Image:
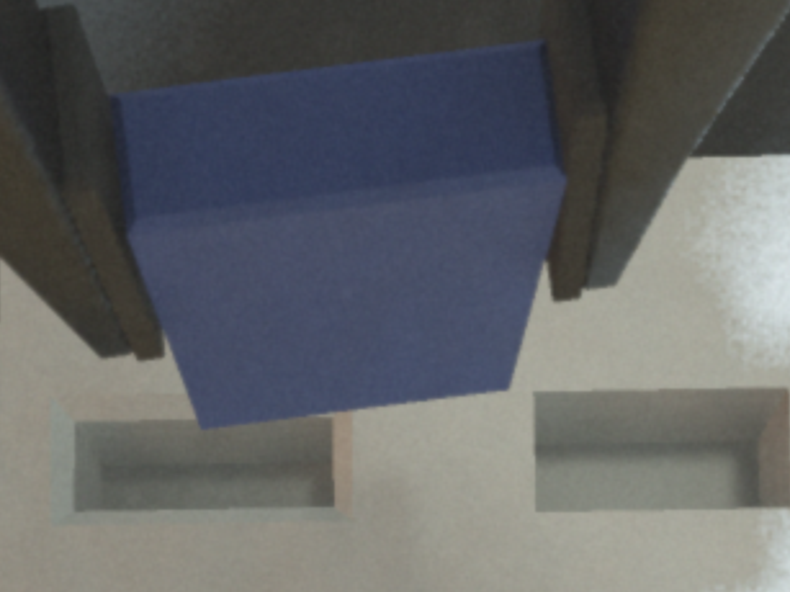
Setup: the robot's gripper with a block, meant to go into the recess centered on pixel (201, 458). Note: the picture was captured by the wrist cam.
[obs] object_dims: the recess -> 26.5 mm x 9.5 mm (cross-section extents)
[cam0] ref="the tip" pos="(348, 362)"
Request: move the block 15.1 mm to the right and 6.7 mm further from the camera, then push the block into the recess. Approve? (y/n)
No. That move goes the wrong way. Tilt the block's back end 4° further from the camera, pivoting on its tip. Twist it 7° clockwise, as seen from its back end. Move the block 15.1 mm to the left and 6.7 mm further from the camera. Then push it straight in.

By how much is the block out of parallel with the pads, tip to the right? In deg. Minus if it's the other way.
-2

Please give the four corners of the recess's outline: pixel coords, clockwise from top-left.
(70, 414), (332, 409), (333, 501), (69, 506)

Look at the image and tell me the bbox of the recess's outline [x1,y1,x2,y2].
[69, 409, 333, 506]

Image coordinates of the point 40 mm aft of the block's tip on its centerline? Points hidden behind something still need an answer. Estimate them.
(339, 161)

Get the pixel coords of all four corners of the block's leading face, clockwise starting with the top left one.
(197, 339), (488, 302), (499, 385), (208, 423)

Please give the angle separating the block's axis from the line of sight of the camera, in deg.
17°

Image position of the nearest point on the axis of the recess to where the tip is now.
(150, 335)

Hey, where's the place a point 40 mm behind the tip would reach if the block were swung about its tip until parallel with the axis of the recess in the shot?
(318, 117)

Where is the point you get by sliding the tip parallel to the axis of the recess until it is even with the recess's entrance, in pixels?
(363, 480)

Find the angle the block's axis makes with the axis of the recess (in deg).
4°
